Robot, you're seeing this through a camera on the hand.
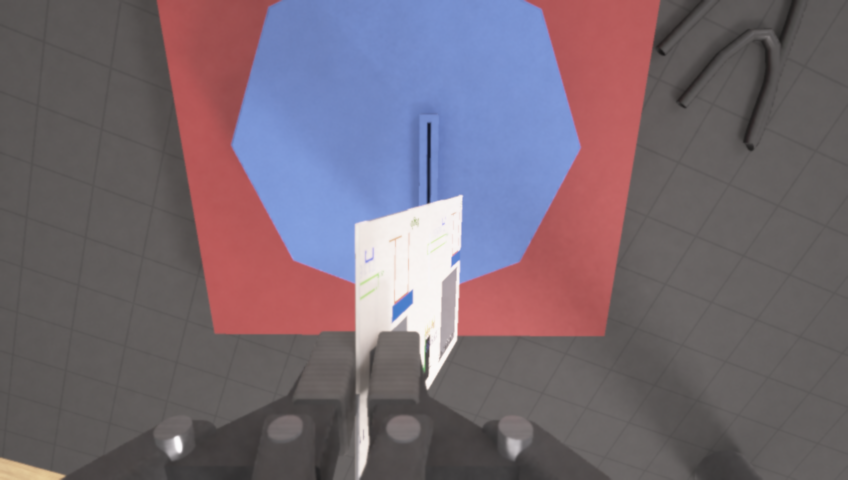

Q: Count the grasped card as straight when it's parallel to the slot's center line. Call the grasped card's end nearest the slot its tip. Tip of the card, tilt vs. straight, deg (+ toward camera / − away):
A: -12°

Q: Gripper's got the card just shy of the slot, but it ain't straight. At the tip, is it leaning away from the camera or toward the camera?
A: Away

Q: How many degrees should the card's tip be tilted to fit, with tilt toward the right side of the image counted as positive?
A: -15°

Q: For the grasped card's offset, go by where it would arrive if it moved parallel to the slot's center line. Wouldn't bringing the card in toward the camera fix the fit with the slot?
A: Yes

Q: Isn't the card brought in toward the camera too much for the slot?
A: No

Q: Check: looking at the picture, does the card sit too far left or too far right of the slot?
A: Too far right

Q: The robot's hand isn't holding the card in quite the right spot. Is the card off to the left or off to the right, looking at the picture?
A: It's off to the right.

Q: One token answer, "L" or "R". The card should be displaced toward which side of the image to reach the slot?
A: L
